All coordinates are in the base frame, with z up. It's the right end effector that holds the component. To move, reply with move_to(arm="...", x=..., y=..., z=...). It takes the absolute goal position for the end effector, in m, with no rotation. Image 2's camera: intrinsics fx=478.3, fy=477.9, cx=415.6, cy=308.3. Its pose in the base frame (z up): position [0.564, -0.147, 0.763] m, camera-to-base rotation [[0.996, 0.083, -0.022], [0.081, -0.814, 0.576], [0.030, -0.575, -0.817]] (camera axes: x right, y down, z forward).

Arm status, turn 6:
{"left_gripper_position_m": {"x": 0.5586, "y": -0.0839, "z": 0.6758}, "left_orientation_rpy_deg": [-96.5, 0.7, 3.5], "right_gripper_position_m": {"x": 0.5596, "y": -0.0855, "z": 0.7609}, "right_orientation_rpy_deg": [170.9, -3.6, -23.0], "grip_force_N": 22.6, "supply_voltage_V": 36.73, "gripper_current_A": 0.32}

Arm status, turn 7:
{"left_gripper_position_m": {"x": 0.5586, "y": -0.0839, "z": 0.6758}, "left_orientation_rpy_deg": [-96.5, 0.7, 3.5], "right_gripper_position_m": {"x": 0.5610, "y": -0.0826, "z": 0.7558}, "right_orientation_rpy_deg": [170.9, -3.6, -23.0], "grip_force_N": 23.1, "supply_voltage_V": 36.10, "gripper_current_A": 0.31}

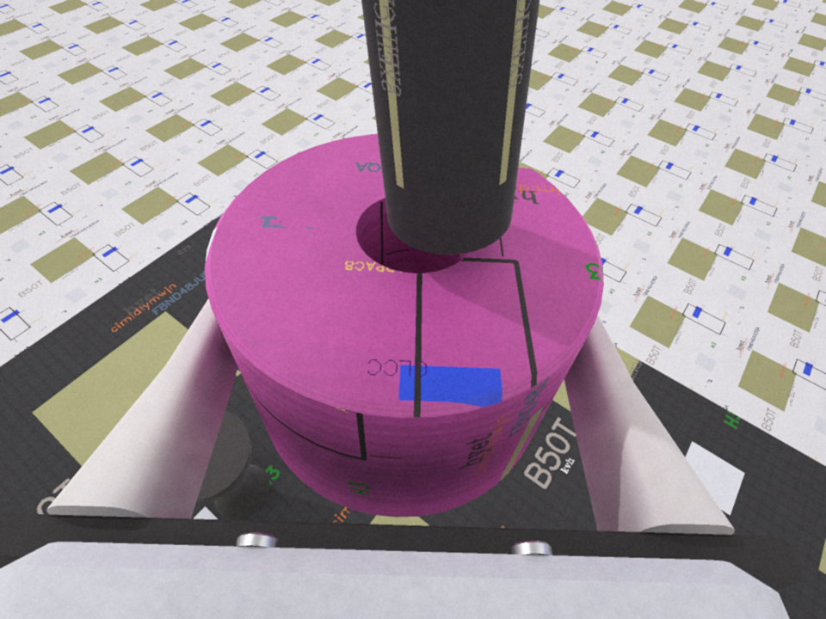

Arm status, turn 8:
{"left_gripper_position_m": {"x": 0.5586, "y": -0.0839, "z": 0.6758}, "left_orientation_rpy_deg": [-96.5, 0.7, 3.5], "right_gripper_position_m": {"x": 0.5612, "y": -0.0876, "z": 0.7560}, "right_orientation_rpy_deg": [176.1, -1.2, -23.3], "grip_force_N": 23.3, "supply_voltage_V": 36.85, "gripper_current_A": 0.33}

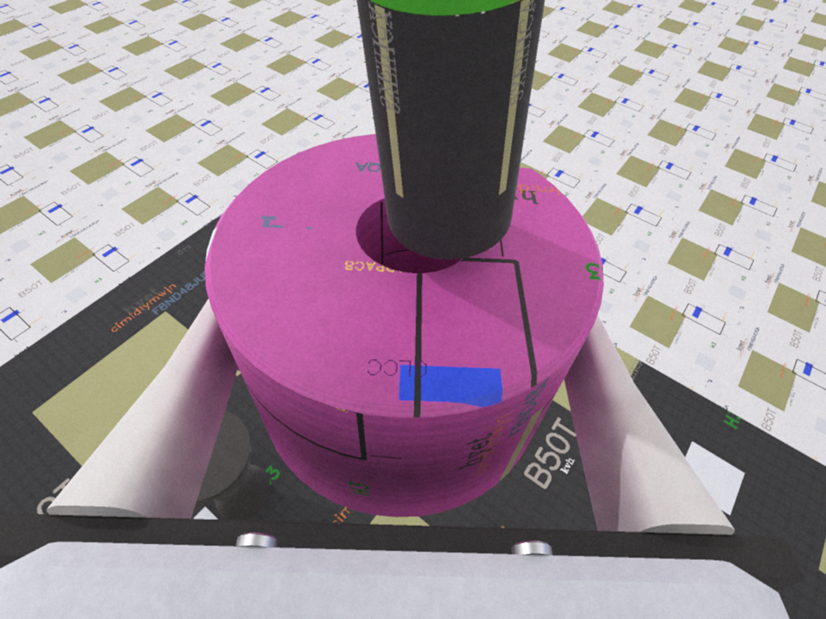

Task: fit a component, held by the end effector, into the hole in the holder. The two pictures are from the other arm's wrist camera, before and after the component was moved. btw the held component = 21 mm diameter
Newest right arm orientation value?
[176.1, -1.2, -23.3]
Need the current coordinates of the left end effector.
{"x": 0.5586, "y": -0.0839, "z": 0.6758}
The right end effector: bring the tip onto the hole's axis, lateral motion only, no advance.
move_to(arm="right", x=0.5555, y=-0.0853, z=0.7559)
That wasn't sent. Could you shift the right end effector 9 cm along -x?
move_to(arm="right", x=0.4712, y=-0.0876, z=0.7560)
